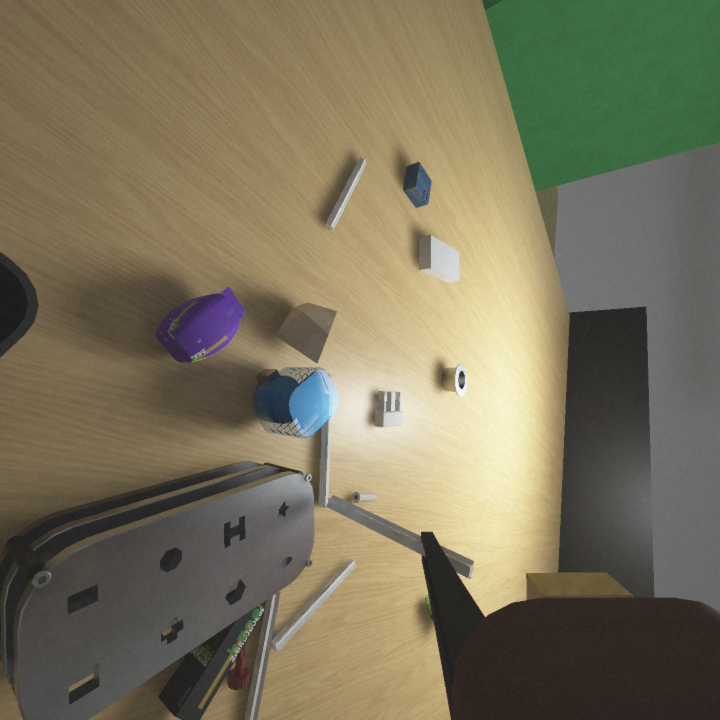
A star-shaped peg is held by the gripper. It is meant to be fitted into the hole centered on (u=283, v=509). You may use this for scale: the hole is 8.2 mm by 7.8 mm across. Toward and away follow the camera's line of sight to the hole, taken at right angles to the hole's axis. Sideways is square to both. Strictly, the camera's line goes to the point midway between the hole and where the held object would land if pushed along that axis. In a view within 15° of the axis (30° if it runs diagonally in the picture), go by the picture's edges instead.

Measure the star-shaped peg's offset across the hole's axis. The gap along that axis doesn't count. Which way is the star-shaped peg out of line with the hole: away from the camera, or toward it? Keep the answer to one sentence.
It is out of line away from the camera.
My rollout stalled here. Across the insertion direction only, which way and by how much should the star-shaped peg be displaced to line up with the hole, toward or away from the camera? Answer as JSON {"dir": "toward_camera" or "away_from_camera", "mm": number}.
{"dir": "toward_camera", "mm": 27.6}
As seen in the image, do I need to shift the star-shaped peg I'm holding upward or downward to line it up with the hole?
downward
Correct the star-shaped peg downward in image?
Yes
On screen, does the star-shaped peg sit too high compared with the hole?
Yes
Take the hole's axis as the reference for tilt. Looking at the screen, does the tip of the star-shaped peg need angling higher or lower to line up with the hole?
Lower
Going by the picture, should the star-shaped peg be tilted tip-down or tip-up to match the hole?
tip-down
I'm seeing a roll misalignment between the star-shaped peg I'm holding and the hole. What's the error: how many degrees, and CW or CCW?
14° CW
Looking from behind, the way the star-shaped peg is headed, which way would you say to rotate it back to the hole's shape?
Counterclockwise.
